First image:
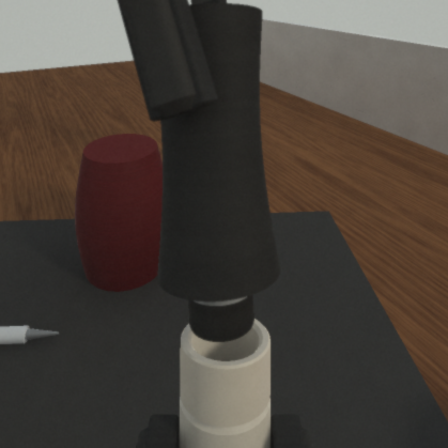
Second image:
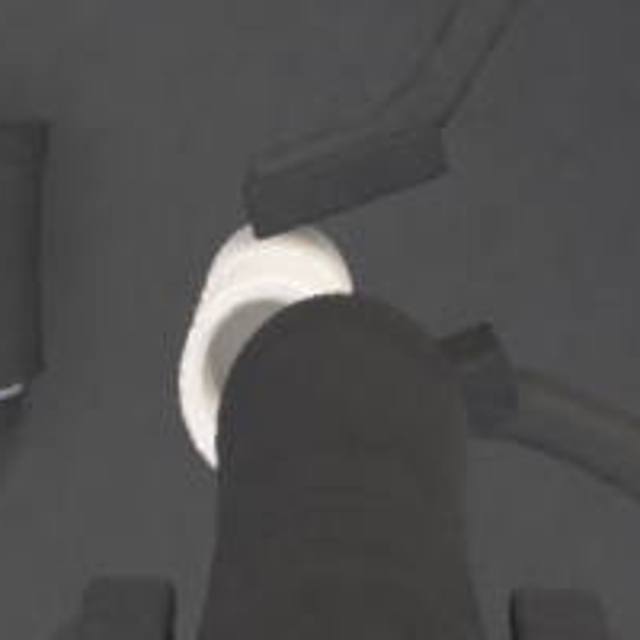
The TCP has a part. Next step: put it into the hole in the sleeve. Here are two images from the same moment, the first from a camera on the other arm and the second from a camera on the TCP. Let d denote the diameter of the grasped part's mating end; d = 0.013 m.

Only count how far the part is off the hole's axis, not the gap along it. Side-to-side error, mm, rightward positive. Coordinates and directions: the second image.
8 mm
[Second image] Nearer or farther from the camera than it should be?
nearer
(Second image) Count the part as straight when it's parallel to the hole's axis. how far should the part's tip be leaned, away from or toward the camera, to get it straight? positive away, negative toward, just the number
+4°
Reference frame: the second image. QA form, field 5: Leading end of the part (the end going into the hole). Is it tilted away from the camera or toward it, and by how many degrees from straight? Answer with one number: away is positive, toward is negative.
-4°
